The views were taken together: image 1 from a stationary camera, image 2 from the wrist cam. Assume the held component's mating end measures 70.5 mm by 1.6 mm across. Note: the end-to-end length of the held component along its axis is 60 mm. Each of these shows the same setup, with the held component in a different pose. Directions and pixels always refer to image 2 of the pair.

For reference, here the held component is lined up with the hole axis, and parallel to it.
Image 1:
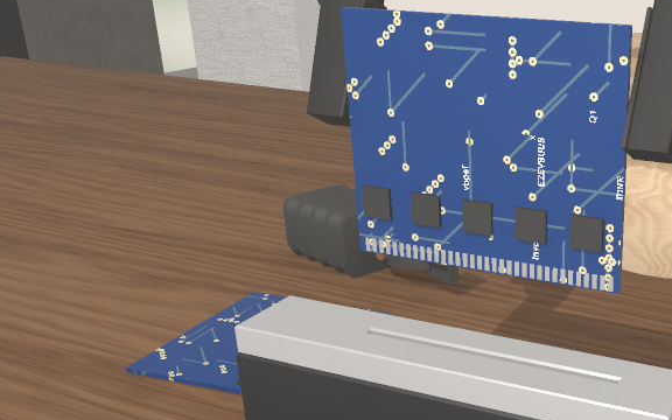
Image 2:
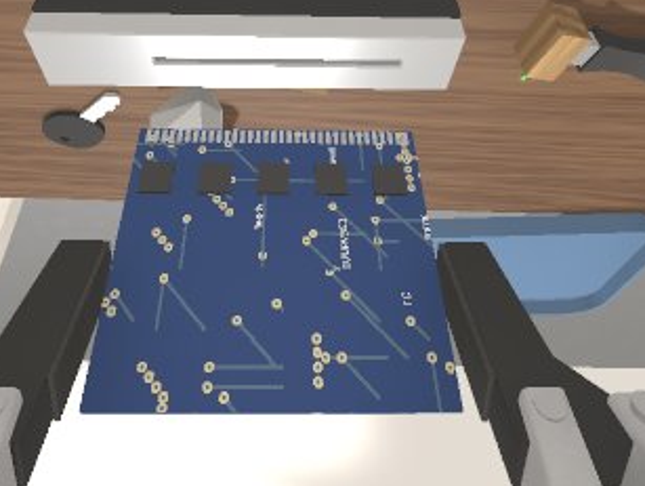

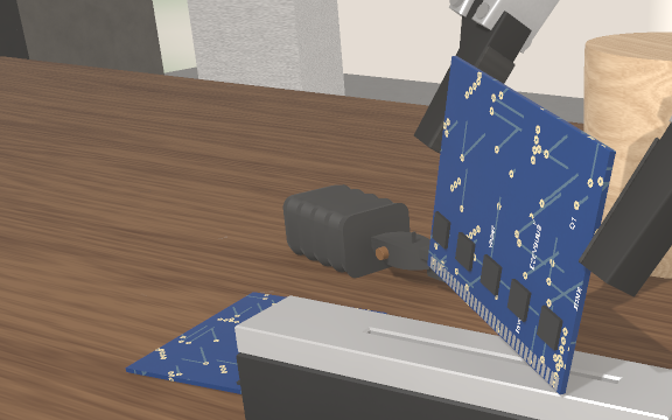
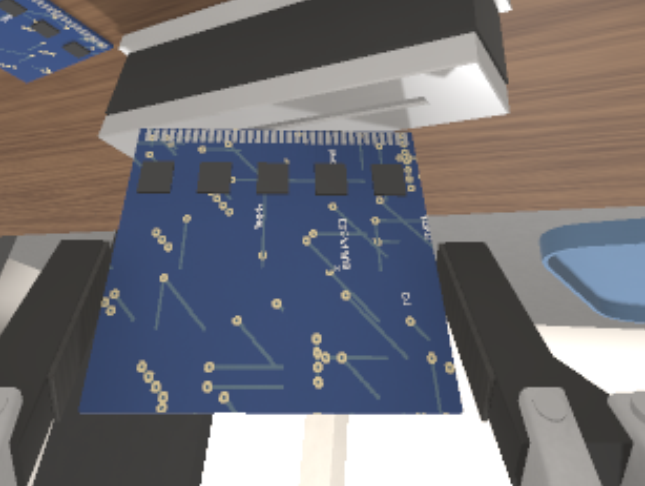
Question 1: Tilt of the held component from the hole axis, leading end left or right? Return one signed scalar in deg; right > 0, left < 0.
-7.6

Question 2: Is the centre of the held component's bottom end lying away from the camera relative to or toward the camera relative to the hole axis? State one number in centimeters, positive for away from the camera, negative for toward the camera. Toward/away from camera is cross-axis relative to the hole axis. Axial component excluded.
-0.39

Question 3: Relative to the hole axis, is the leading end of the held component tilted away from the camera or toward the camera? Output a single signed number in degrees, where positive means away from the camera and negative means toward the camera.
6.2

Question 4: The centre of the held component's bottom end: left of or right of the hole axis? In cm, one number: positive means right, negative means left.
-0.55
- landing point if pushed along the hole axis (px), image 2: (280, 112)

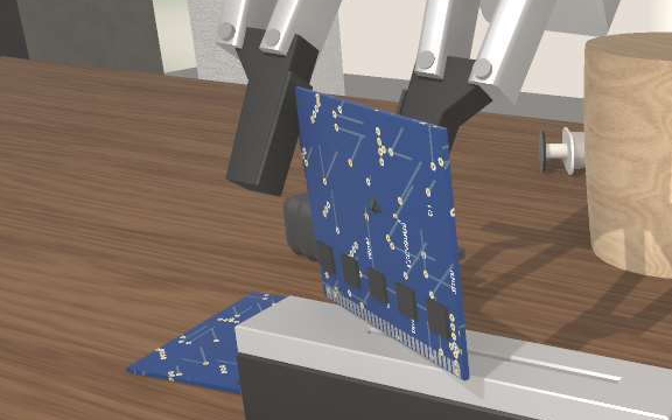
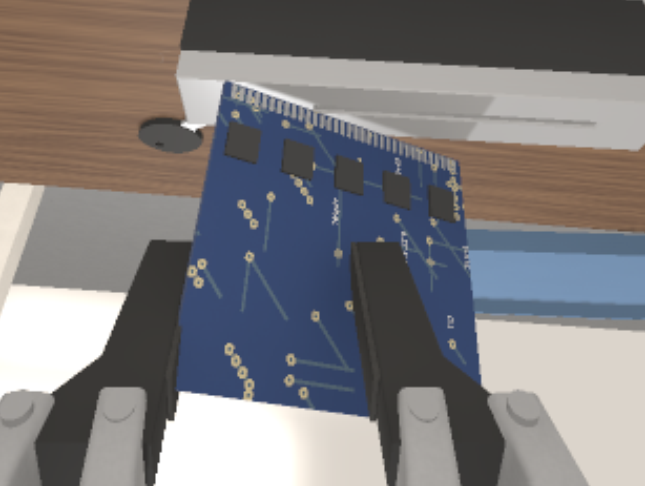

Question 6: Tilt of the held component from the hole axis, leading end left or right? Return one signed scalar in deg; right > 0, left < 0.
2.7

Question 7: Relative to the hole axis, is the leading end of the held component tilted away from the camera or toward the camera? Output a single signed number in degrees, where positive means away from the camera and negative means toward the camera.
-1.4

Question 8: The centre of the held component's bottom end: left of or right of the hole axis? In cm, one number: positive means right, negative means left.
-2.64
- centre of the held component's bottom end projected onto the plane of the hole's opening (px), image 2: (350, 117)
